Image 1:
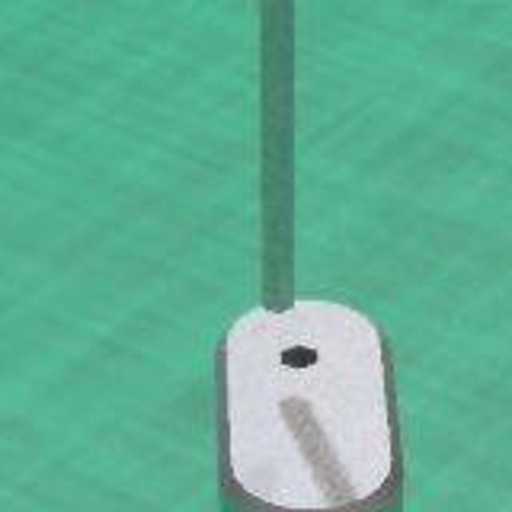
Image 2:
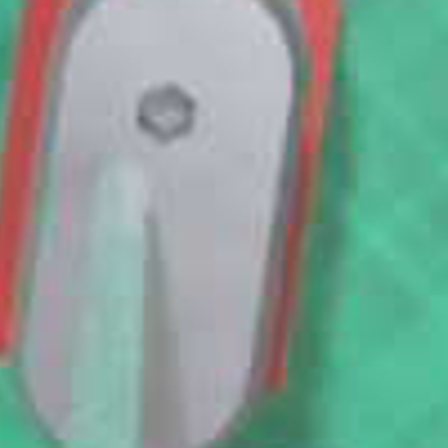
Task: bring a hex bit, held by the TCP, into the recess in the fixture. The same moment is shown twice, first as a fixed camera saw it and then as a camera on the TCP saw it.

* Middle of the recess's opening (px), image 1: [299, 357]
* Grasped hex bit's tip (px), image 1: [277, 305]
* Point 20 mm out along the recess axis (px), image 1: [296, 176]
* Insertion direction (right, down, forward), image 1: [-0.01, 0.82, 0.57]
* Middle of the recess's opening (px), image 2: [166, 113]
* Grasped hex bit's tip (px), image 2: [124, 184]
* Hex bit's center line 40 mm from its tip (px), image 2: [107, 394]
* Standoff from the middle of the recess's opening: 7.9 mm
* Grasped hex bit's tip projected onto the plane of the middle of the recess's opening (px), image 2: [128, 153]
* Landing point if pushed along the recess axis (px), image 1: [278, 375]

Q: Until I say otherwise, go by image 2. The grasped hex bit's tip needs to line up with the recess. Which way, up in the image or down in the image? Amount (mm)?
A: Up, 2.5 mm

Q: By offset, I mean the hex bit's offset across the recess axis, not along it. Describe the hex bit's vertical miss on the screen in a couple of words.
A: Too far down

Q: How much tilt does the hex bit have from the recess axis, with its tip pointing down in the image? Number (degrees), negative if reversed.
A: 1

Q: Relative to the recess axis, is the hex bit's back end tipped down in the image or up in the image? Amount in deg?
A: Up, 1°

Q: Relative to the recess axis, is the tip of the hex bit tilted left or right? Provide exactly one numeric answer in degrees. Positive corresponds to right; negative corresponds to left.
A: -1

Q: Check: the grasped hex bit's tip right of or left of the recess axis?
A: Left

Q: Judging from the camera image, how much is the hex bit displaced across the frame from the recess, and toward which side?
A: 2.4 mm toward the left

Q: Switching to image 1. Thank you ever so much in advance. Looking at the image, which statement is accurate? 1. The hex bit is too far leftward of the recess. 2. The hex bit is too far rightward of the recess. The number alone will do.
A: 1

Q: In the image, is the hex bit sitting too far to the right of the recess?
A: No
